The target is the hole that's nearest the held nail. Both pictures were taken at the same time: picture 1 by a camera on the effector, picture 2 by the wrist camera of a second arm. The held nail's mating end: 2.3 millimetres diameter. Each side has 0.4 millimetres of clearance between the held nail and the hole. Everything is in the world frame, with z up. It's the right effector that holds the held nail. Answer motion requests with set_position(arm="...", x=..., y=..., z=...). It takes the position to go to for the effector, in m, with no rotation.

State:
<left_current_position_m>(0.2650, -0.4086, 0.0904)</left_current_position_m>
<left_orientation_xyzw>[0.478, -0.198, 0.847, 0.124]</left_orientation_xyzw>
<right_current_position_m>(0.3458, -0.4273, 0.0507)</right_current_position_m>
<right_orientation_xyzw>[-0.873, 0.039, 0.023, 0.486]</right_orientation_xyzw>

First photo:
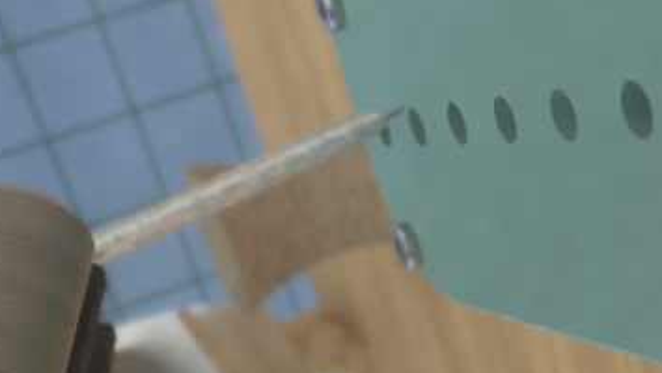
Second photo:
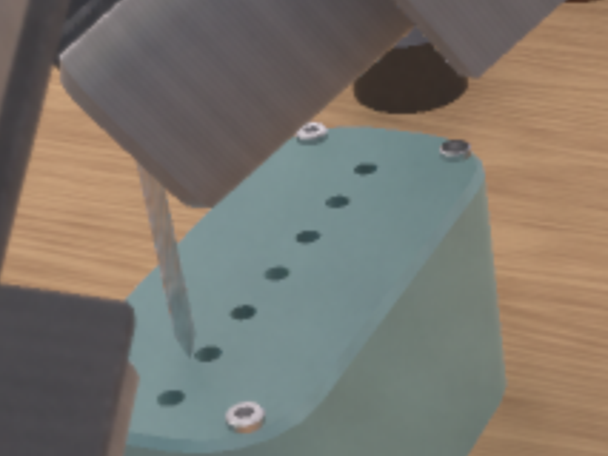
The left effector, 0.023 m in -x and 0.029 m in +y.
set_position(arm="left", x=0.2420, y=-0.3796, z=0.0904)
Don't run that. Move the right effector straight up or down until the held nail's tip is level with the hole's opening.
set_position(arm="right", x=0.3458, y=-0.4273, z=0.0505)
